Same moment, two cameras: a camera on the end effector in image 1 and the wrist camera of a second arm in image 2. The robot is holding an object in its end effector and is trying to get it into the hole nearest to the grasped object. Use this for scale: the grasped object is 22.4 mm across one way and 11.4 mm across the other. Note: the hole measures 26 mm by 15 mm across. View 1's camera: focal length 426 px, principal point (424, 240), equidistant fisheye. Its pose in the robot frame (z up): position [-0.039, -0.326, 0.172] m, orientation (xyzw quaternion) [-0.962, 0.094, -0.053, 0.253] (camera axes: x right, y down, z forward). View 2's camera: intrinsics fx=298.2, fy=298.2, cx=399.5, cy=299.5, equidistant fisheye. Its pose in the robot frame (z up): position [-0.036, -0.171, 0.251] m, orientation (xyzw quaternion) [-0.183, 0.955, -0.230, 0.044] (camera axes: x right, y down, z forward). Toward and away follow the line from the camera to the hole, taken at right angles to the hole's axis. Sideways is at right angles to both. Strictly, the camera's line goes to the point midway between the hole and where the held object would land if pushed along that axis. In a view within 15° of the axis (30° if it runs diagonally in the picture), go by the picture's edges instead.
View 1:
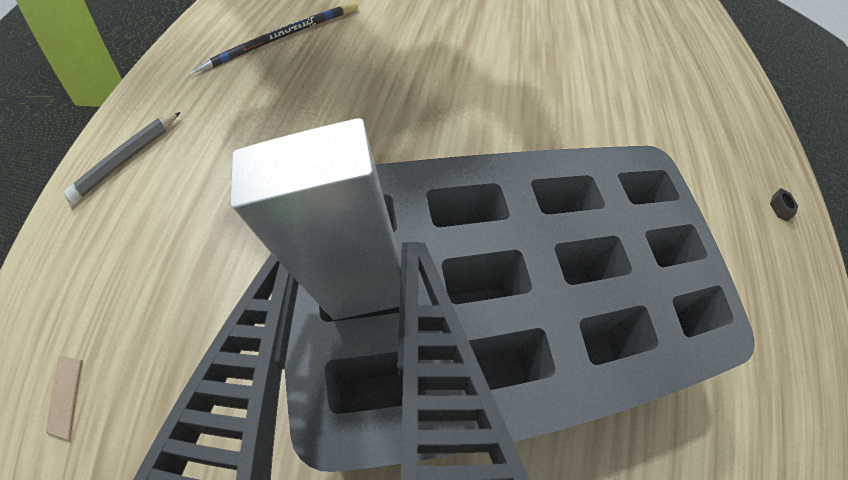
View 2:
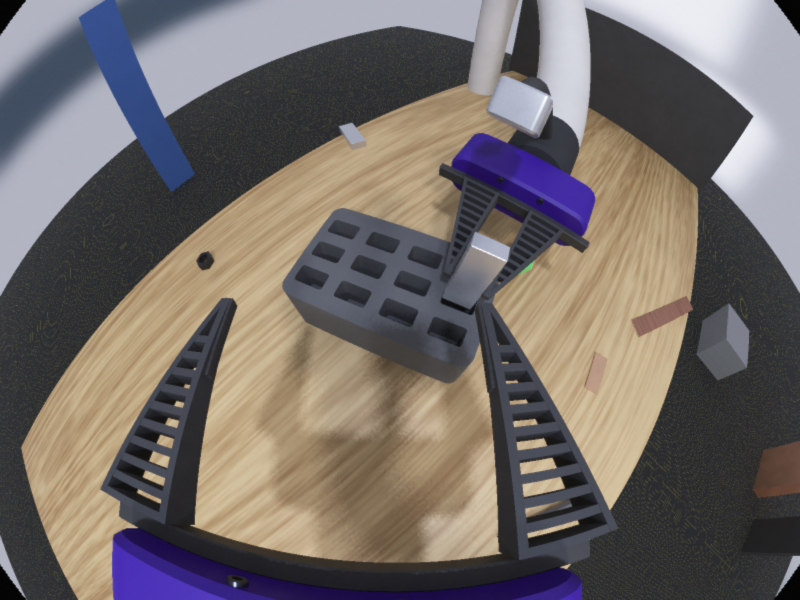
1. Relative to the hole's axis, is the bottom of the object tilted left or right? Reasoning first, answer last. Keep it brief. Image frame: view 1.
Bottom at (368, 293)
50 mm back along its center line: (318, 202)
If it were straight, that would be at (351, 185)
The difference has a component of 35.1 px left
At about 5.59 px/mm, that's 35.1 / 5.59 = 6.3 mm
Its top leans asin(6.3 / 50) = 7° that way, so its bottom points right
Answer: right
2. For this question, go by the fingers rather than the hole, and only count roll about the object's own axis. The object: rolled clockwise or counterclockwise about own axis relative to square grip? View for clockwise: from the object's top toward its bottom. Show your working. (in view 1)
Across its bottom, its midline runs from (330, 301) to (406, 285)
Square in the fingers, that would run from (329, 293) to (407, 293)
So it's rolled about 12° counterclockwise
Answer: counterclockwise
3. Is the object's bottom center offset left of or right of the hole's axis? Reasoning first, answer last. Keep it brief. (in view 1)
Bottom at (368, 293), hole at (362, 293)
Gap along the axis ≈ 2.2 mm
Pushed straight in, it lands at (368, 296)
Its miss has a component of 5.0 px right
Scale that way ≈ 3.48 px/mm
Offset = 5.0 / 3.48 = 1.4 mm
Answer: right
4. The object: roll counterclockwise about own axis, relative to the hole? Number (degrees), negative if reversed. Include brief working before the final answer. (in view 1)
Across its bottom, its midline runs from (330, 301) to (406, 285)
Matched to the hole, that would run from (329, 300) to (407, 286)
So it's rolled about 2° counterclockwise
Answer: 2
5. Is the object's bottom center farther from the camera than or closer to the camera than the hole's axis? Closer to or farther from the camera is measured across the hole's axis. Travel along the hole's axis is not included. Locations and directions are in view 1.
closer
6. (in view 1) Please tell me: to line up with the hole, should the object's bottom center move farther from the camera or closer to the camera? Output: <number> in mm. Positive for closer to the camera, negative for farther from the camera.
-1.5
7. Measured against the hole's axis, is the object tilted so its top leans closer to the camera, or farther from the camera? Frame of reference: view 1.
closer
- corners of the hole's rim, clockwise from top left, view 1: (316, 275), (403, 264), (411, 311), (320, 322)
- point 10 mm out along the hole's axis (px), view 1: (359, 278)
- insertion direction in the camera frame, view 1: [-0.06, 0.50, 0.87]
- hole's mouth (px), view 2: (459, 301)
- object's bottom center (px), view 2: (458, 297)
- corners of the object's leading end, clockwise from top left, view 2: (446, 285), (474, 297), (470, 309), (441, 297)
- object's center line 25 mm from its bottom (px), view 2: (469, 280)
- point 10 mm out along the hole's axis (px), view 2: (461, 294)
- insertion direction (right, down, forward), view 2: [0.00, 0.45, 0.89]
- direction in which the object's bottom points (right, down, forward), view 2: [-0.13, 0.45, 0.88]
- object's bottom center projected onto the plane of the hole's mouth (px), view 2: (457, 298)
